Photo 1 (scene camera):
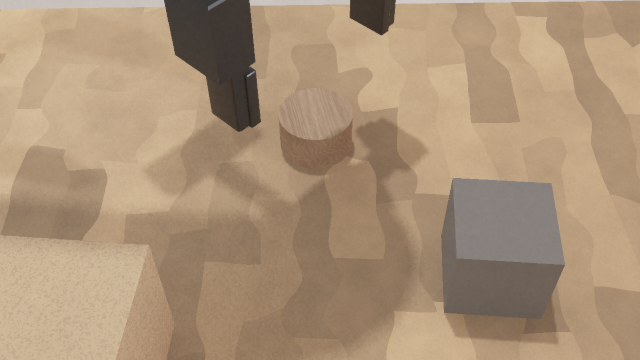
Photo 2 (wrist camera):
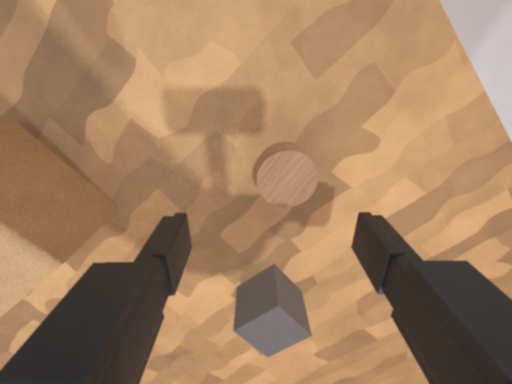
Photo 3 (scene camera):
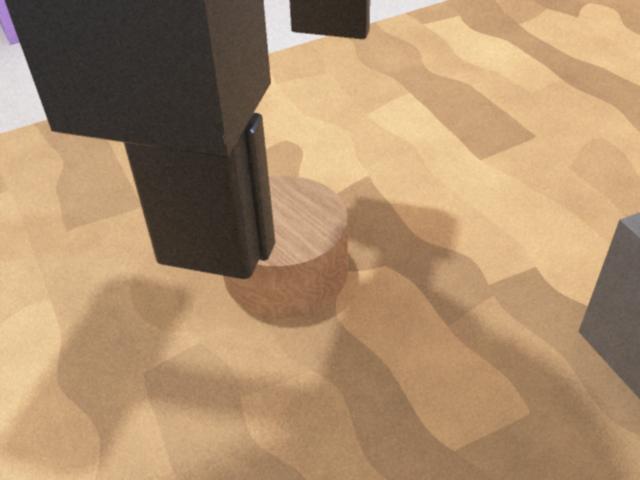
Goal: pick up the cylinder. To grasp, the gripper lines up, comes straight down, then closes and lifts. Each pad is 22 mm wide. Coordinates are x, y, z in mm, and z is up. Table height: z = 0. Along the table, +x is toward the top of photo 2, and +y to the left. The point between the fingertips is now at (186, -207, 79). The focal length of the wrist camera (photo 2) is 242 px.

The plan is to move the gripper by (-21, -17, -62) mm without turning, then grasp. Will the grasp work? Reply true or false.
false

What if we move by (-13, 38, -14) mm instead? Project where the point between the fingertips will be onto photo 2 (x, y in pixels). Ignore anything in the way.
(211, 236)

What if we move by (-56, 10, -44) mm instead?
(255, 256)
